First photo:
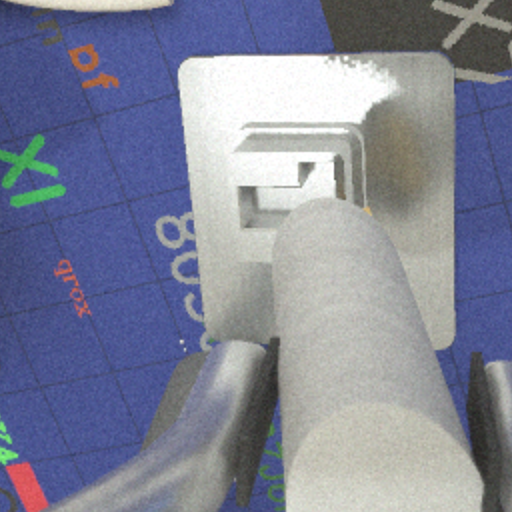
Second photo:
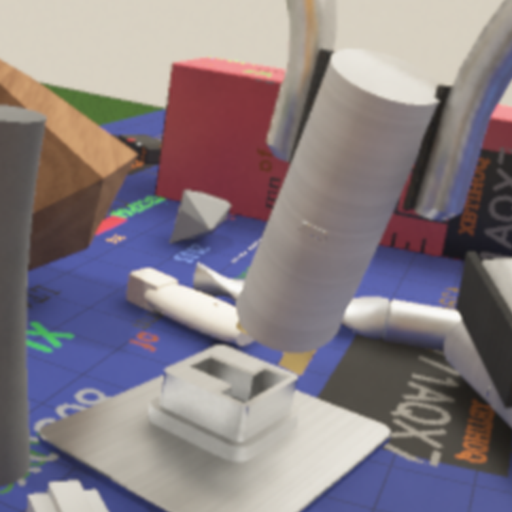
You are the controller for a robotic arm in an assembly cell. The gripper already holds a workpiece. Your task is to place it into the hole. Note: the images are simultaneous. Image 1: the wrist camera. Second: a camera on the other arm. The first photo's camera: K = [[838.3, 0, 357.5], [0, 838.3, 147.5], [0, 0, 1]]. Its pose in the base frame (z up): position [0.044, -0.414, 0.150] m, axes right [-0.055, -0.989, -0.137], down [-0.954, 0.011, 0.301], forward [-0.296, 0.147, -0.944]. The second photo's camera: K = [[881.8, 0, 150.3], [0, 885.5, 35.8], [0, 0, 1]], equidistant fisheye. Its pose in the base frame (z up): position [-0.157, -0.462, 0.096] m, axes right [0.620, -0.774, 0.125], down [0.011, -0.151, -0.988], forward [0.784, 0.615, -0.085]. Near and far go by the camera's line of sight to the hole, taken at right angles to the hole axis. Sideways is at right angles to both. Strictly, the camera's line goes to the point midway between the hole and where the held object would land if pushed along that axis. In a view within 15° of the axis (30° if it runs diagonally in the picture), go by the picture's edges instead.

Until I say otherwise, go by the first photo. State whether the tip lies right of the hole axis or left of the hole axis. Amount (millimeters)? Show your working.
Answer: Tip at (336, 262), hole at (288, 209)
Gap along the axis ≈ 13.1 mm
Pushed straight in, it lands at (347, 230)
Its miss has a component of 63.2 px right
Scale that way ≈ 5.61 px/mm
Offset = 63.2 / 5.61 = 11.3 mm
Answer: right, 11.3 mm
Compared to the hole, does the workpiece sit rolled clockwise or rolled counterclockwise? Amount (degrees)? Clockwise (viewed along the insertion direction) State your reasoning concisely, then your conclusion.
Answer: Across its tip, its midline runs from (292, 277) to (380, 247)
Matched to the hole, that would run from (289, 266) to (381, 257)
So it's rolled about 15° counterclockwise
Answer: counterclockwise, 15°
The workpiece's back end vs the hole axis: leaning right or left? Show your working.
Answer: Tip at (336, 262)
50 mm back along its center line: (382, 477)
If it were straight, that would be at (260, 462)
The difference has a component of 117.0 px right
At about 9.3 px/mm, that's 117.0 / 9.3 = 12.6 mm
Its back end leans asin(12.6 / 50) = 15° that way, so its tip points left
Answer: right
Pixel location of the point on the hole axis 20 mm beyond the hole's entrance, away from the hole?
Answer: (260, 256)
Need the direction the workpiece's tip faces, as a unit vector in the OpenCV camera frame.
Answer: [-0.12, -0.34, 0.93]
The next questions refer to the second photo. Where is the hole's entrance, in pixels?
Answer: (232, 373)
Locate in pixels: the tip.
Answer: (276, 339)
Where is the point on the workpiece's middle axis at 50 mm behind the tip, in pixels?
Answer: (374, 109)
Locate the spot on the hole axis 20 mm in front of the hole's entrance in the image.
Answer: (247, 286)
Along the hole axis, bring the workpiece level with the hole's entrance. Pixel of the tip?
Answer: (265, 398)
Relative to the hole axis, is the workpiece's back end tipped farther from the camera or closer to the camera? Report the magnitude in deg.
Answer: closer, 10°
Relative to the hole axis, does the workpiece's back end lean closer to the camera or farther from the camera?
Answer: closer
